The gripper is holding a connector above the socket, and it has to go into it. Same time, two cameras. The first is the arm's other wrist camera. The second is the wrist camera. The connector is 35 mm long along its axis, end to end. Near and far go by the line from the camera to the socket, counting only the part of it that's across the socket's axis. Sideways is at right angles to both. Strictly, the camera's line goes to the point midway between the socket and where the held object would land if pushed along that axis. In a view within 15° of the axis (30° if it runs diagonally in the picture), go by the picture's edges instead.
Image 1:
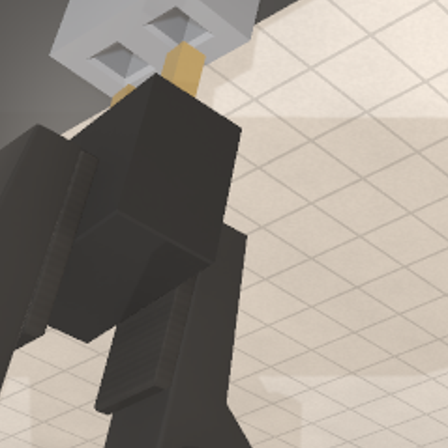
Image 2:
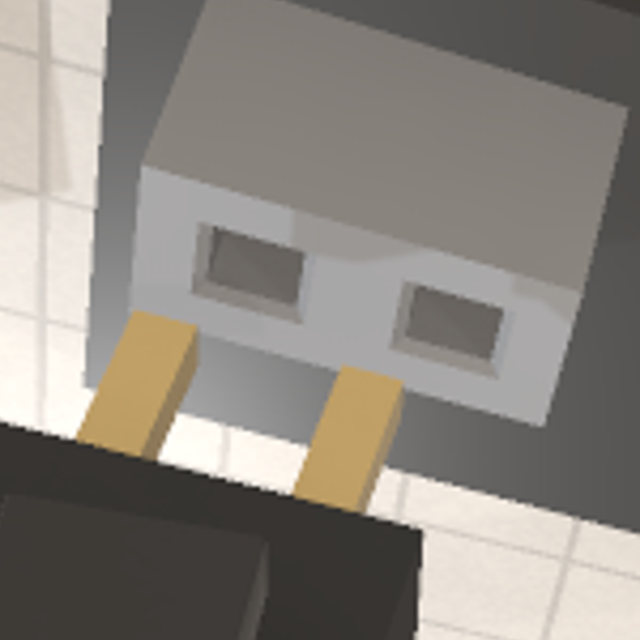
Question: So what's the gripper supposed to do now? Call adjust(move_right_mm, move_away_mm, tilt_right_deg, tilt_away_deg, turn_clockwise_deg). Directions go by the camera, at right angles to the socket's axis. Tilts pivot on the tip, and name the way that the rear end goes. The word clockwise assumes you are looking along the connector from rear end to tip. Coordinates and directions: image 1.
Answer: adjust(-2.2, 2.6, 0, 4, 5)
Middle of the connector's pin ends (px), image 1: (159, 76)
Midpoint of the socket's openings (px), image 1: (149, 48)
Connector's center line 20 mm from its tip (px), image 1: (128, 184)
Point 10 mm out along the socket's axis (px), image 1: (133, 100)
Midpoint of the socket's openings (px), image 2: (353, 303)
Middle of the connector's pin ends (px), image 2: (270, 363)
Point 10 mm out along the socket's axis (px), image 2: (314, 427)
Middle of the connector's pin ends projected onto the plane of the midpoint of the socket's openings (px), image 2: (298, 281)
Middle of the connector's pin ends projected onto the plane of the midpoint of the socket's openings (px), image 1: (169, 41)
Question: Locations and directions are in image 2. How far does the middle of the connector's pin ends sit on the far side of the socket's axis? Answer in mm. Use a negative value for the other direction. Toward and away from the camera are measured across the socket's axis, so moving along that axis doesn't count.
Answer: -0.3
